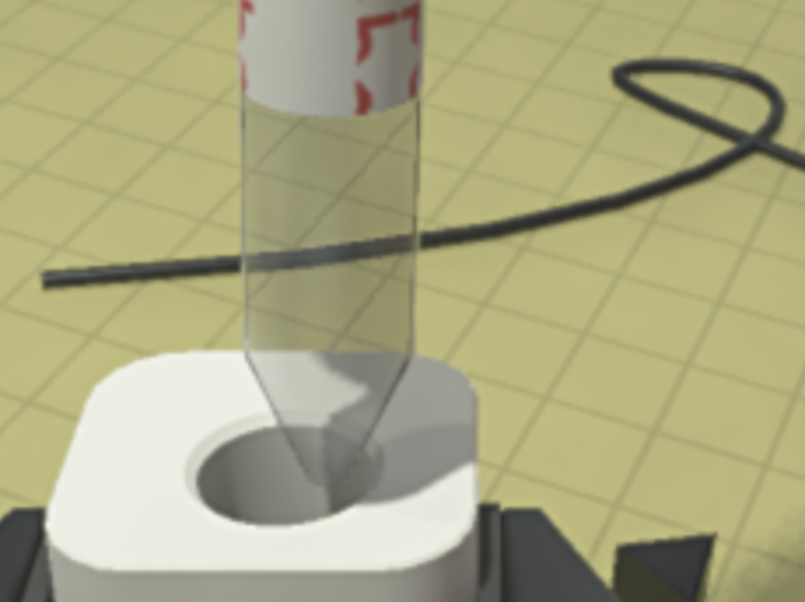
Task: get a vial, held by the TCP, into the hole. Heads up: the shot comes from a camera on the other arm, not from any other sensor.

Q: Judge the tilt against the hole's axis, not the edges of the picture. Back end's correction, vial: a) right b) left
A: b
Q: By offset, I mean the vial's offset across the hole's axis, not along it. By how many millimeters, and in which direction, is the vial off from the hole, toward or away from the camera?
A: 2.5 mm toward the camera
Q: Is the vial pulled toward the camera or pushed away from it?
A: pulled
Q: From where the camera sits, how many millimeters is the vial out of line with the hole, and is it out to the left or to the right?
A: 3.8 mm, to the right
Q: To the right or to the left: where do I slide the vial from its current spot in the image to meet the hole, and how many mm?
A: To the left, 3.8 mm
